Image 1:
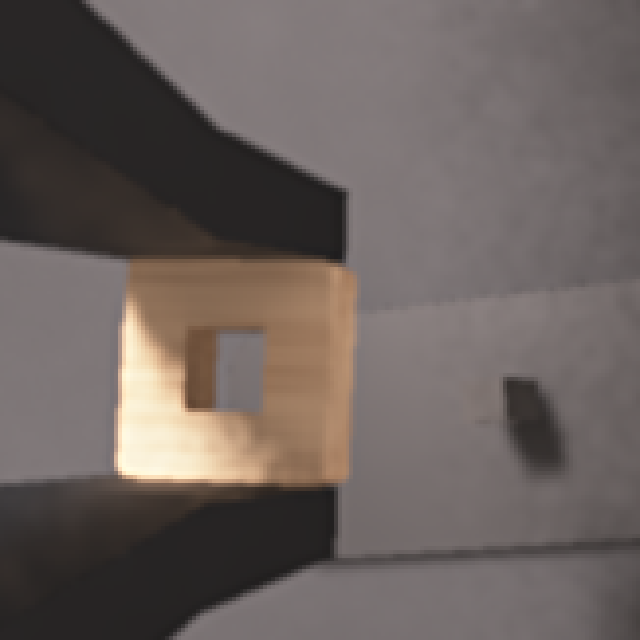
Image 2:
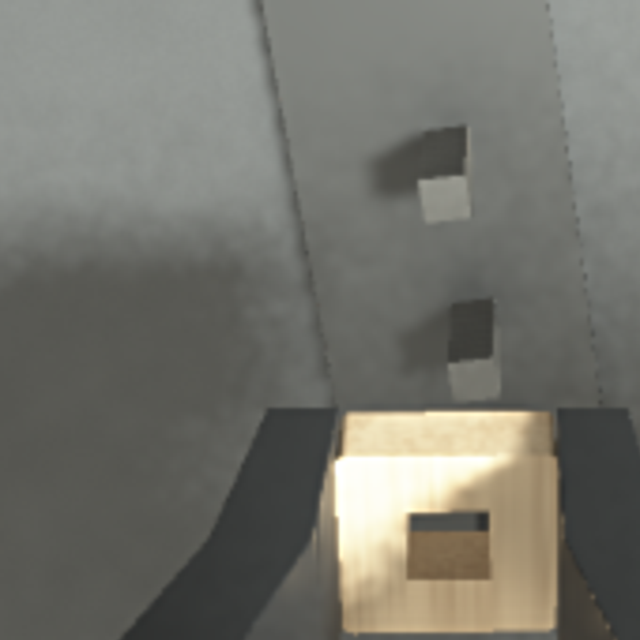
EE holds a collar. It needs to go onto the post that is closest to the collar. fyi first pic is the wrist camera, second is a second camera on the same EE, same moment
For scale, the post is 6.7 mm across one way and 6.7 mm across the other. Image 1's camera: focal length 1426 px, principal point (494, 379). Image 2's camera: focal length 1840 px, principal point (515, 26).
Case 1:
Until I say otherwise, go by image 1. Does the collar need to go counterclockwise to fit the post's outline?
Yes
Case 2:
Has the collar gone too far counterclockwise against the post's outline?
No
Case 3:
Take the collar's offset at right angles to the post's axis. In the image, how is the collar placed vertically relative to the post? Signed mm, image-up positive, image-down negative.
+2.6 mm
